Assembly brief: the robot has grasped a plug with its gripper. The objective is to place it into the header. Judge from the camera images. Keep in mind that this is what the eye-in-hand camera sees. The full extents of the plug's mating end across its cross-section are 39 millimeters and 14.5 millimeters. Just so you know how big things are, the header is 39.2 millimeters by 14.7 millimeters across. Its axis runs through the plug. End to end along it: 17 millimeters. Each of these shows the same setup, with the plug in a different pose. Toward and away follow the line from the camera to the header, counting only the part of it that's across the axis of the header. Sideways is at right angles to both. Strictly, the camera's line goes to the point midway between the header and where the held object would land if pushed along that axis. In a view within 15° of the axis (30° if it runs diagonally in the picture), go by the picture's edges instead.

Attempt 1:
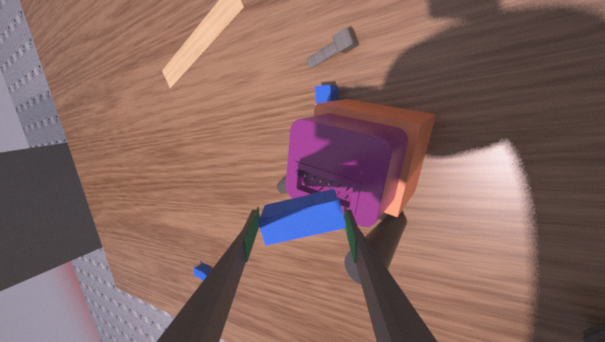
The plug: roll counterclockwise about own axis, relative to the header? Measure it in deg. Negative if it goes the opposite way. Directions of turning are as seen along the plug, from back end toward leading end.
21
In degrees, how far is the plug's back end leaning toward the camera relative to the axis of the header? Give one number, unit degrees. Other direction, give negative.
26
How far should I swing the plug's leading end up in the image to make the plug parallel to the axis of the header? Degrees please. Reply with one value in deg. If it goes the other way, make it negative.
-19
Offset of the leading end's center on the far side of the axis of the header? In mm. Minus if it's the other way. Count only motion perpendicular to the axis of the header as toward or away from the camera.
-3.1
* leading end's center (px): (302, 208)
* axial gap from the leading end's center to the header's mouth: 31.3 mm

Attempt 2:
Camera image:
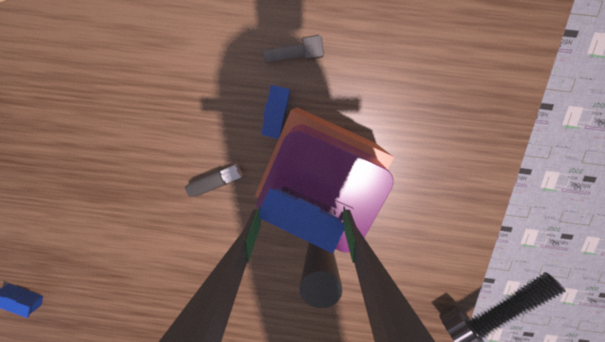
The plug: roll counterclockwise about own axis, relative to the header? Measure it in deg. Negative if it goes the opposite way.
-1
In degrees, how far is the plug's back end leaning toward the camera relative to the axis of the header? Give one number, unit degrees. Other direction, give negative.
15
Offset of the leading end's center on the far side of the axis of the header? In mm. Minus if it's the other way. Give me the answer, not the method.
-1.3
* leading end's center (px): (302, 215)
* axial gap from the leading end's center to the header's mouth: 11.1 mm

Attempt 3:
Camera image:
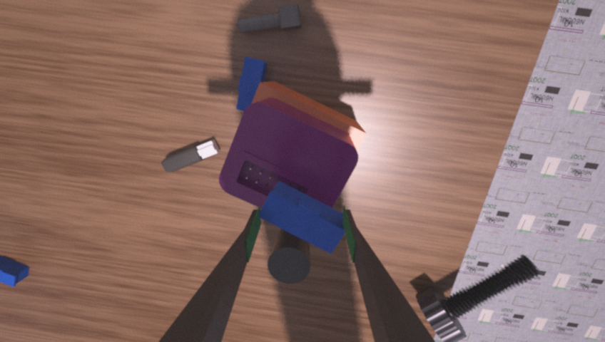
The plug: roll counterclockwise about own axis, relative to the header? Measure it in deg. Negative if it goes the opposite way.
-2
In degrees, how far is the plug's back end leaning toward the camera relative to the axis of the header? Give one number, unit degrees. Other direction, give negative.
-2
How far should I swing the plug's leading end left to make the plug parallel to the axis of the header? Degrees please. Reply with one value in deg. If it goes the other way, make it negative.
3
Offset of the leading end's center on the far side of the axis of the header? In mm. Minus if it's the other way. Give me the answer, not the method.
3.2
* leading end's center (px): (305, 207)
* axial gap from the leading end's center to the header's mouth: 9.5 mm

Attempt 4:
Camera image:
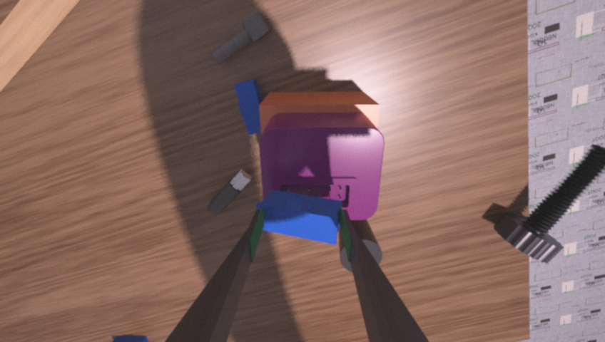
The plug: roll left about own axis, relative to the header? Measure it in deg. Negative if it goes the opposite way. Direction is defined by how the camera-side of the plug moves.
-1
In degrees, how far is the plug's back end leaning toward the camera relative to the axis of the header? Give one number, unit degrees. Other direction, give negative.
0
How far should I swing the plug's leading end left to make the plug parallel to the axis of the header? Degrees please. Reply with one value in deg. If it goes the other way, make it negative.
17
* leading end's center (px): (305, 206)
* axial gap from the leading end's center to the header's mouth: 11.2 mm

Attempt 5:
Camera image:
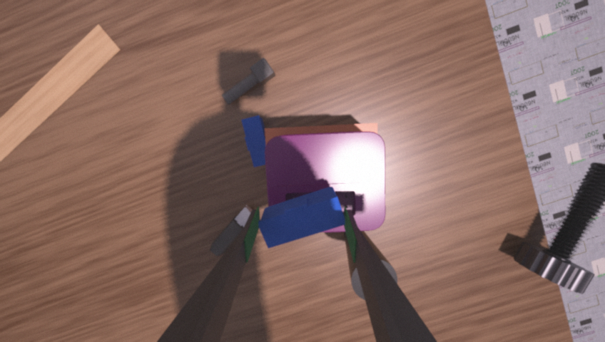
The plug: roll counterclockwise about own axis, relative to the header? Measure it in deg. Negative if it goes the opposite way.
17
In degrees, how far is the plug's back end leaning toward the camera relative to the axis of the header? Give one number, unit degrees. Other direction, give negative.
-9
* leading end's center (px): (302, 208)
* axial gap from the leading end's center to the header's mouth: 8.0 mm

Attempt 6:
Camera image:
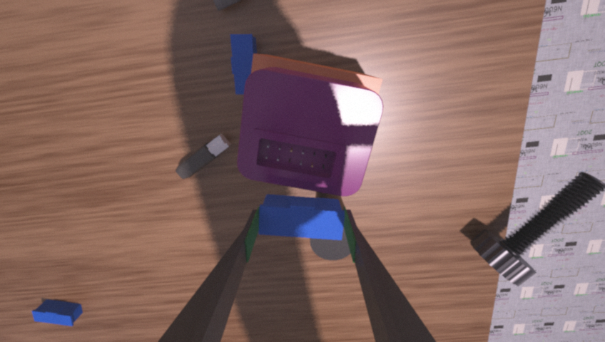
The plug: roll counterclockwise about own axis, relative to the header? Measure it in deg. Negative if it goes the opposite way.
6
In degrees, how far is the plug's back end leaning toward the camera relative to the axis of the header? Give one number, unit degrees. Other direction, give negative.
5
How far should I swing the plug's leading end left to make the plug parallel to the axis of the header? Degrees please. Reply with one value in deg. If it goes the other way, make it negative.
-1
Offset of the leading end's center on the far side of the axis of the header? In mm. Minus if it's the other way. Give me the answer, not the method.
27.2
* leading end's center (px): (301, 209)
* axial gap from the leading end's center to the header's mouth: 2.5 mm

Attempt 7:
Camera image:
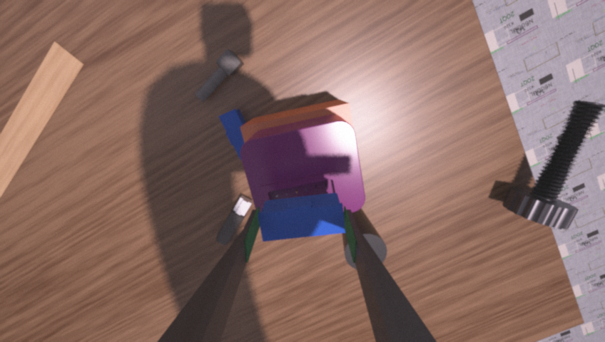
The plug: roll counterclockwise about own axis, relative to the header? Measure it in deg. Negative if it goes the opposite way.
-5
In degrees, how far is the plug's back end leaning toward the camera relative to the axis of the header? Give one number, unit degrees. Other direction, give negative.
0
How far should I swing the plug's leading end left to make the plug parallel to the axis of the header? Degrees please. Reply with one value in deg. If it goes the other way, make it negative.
1
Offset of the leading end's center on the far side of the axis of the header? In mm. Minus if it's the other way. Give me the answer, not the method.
0.0
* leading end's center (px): (302, 208)
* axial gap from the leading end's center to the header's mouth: 17.1 mm

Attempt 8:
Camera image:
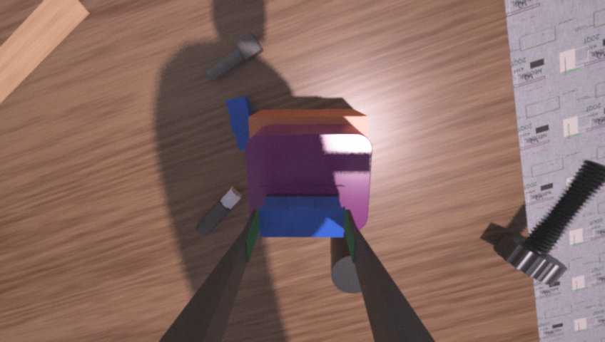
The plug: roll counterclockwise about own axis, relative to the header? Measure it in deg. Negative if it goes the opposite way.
0
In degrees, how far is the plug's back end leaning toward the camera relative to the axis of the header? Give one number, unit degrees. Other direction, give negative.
0
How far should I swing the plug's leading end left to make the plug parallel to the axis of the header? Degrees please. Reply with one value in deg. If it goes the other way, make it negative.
0
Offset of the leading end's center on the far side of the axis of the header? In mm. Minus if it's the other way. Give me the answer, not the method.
0.0
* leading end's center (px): (302, 208)
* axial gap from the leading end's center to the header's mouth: 3.9 mm
